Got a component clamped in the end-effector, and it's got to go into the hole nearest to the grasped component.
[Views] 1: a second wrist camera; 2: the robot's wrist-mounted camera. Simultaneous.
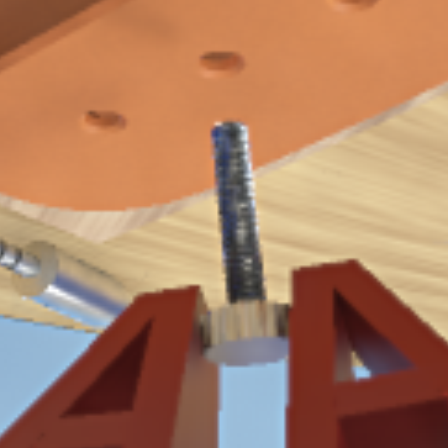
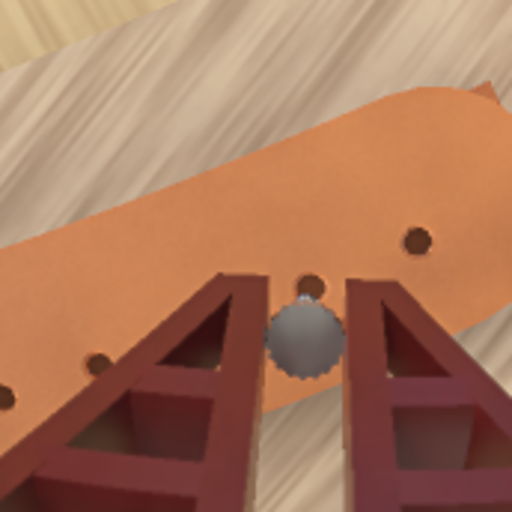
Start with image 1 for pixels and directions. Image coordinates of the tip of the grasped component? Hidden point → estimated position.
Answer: (229, 128)
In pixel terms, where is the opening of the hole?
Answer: (219, 65)
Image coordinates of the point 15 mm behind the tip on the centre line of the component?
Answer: (247, 303)
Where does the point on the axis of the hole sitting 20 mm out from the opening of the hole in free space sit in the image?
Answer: (241, 286)
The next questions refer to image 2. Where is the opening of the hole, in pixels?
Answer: (311, 289)
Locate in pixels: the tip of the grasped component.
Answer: (306, 306)
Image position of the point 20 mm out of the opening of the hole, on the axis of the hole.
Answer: (310, 320)
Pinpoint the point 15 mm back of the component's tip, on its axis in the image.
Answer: (305, 333)
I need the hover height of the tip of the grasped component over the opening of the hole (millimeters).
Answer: 6.8 mm
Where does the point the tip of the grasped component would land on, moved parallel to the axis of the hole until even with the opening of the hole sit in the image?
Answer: (307, 296)
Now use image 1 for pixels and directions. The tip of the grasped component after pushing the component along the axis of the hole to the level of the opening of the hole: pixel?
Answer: (222, 58)
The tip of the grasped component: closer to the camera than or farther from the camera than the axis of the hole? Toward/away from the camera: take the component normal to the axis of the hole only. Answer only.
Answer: closer
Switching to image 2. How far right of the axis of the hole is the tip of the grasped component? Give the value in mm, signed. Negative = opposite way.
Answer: -0.5
